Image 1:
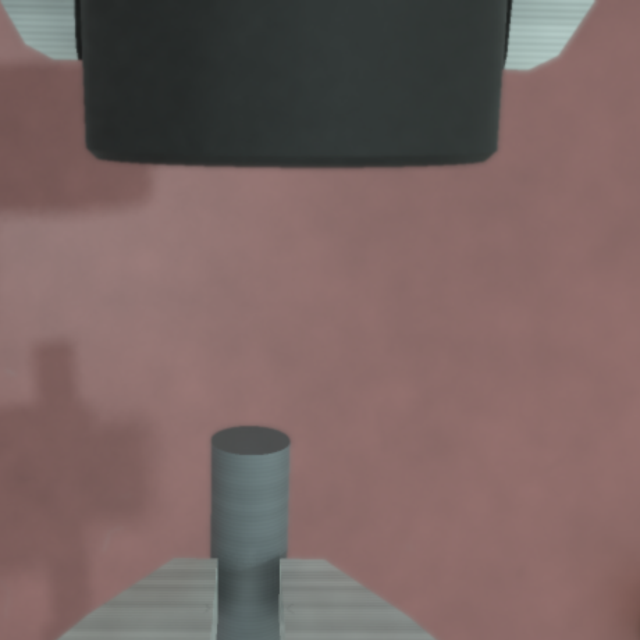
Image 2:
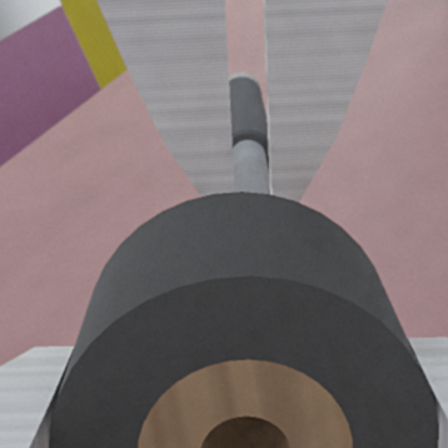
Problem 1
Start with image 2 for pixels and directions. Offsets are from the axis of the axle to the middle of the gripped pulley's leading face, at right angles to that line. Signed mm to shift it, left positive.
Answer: -3 mm
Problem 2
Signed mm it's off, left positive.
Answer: 3 mm
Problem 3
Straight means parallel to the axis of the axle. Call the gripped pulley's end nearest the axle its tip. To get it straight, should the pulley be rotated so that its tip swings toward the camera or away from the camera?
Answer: Away from the camera
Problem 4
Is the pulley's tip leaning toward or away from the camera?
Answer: It's leaning toward the camera.
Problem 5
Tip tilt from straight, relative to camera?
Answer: 2° toward the camera.
